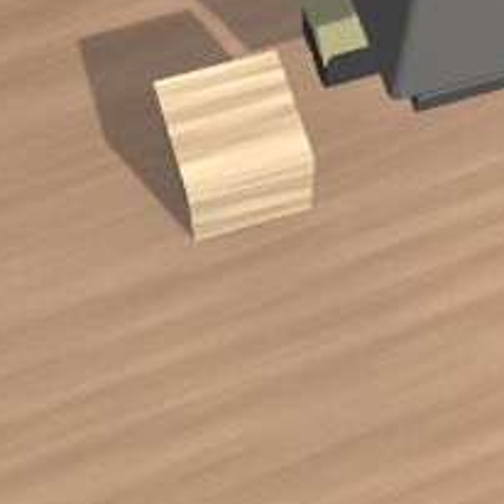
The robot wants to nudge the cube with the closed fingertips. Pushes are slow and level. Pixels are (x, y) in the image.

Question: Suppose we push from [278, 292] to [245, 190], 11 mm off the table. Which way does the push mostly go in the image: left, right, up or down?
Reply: up

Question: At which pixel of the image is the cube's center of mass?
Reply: [234, 147]

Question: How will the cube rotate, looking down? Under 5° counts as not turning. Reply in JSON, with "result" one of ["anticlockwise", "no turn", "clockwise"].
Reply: {"result": "no turn"}
